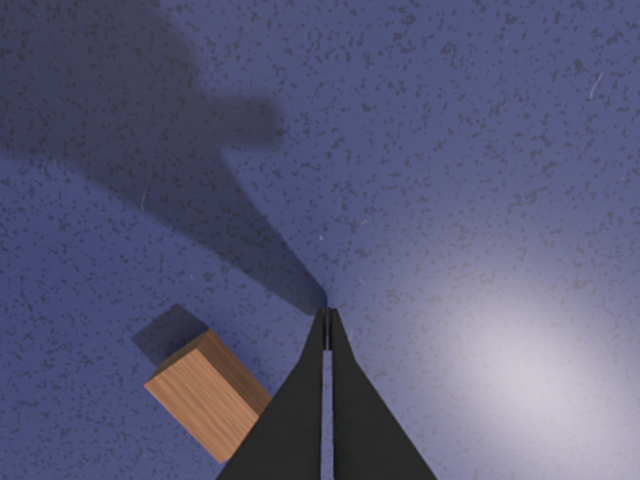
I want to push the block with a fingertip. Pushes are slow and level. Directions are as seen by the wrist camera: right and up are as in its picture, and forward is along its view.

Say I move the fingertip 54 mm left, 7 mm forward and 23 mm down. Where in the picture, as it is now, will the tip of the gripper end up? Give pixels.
(196, 371)

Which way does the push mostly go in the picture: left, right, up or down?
left

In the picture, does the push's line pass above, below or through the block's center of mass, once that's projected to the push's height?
Above it

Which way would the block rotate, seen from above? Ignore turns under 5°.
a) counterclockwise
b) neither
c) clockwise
a
